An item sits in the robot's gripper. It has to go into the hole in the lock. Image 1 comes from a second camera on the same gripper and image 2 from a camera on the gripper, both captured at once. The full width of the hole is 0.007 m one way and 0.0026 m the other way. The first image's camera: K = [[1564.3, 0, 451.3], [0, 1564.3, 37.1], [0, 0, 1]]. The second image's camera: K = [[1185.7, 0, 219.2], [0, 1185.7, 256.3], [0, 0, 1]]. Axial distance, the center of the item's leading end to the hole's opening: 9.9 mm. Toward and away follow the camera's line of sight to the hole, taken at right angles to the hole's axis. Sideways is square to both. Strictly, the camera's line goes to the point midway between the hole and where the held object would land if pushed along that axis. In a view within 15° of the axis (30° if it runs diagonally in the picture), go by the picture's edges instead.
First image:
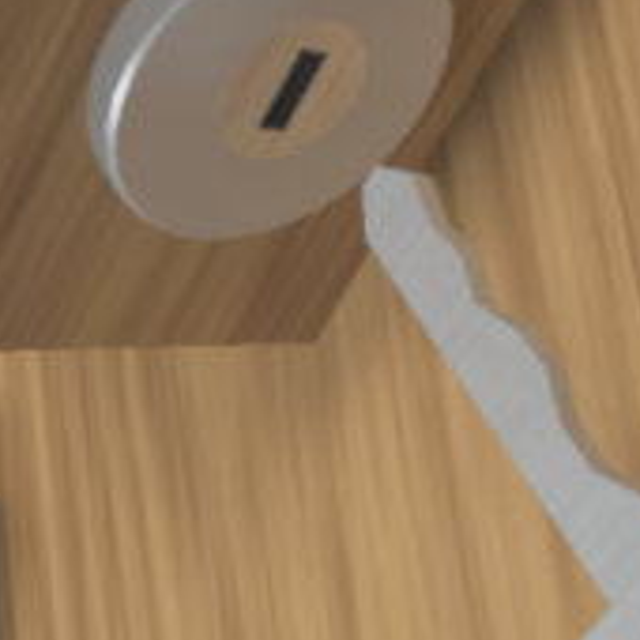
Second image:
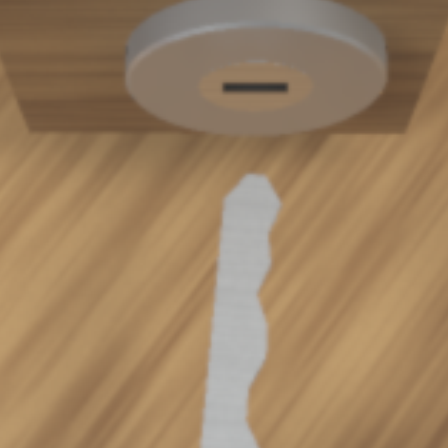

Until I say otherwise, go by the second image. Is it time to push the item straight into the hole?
No. Tilt the item's tail end 5.0 degrees right, pivoting on its tip. Shift the item 1.4 mm toward the camera. Then push it straight in.
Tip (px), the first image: (379, 177)
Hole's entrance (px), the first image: (292, 90)
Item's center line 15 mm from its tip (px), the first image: (494, 341)
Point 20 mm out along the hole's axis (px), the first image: (445, 274)
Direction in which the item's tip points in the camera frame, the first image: [-0.51, -0.63, 0.58]
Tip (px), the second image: (256, 177)
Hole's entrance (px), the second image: (255, 87)
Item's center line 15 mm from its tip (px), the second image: (244, 314)
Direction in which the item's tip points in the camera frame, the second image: [0.09, -0.95, 0.28]
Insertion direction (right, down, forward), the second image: [0.00, -0.96, 0.29]
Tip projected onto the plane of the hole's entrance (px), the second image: (255, 92)
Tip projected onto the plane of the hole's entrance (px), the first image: (307, 92)

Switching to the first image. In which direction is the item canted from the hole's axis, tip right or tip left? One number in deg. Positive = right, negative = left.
4.2
